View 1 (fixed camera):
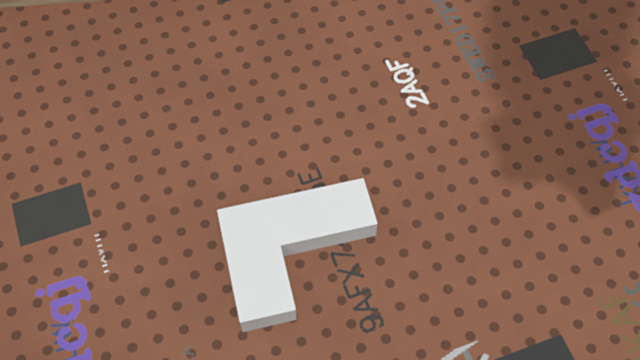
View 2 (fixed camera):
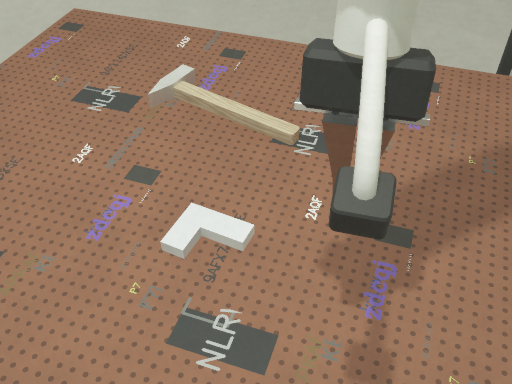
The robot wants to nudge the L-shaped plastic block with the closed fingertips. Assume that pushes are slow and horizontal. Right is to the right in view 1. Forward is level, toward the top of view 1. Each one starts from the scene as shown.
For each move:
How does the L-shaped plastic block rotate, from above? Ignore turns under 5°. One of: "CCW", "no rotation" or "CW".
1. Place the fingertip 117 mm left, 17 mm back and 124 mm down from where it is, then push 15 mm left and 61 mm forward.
CCW
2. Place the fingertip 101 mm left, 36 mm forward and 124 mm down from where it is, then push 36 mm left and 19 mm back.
no rotation
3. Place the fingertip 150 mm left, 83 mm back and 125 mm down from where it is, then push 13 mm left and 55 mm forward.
no rotation
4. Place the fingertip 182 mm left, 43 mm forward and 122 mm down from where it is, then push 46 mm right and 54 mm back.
CW
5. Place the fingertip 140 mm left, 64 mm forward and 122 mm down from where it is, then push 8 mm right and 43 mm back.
CW
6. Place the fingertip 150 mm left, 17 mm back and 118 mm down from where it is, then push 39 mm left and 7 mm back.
CW
